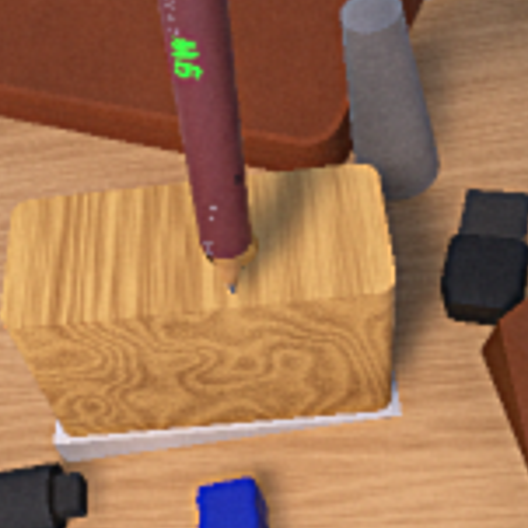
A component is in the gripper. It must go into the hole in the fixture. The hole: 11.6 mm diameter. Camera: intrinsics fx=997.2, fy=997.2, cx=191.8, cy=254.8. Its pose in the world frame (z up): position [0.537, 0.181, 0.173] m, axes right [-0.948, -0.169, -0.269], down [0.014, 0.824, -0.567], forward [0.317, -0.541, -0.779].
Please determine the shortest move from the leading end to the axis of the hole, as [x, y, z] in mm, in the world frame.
[2.5, -12.6, 0.0]
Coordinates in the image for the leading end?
(233, 291)
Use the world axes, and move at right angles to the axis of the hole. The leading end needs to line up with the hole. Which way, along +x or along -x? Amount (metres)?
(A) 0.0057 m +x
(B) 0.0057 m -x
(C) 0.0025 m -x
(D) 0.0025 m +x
D
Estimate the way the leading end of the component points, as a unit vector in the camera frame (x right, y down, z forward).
[0.11, 0.60, 0.79]
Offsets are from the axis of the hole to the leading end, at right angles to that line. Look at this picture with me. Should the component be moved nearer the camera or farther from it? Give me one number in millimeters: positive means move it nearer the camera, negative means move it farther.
-12.8 mm
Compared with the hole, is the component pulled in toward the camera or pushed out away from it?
Pulled in
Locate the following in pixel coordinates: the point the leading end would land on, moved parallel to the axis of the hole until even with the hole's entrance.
(234, 297)
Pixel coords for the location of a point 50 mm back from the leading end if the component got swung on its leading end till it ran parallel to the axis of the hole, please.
(198, 121)
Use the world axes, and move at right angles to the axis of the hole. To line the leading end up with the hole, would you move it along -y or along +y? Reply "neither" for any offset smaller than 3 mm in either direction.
-y
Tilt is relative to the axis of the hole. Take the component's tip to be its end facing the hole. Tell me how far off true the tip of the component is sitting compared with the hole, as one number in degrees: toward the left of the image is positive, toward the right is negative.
2°
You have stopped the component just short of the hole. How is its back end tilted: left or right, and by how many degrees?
Right, 2°
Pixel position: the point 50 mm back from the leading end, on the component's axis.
(209, 116)
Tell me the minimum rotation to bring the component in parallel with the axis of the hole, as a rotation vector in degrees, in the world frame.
[-1, 2, 0]
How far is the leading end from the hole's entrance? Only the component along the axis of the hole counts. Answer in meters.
0.0019 m
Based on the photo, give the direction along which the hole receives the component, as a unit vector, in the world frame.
[0.12, 0.02, -0.99]
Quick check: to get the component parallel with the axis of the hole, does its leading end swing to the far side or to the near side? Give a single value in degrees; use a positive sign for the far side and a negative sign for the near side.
1
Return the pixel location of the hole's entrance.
(231, 246)
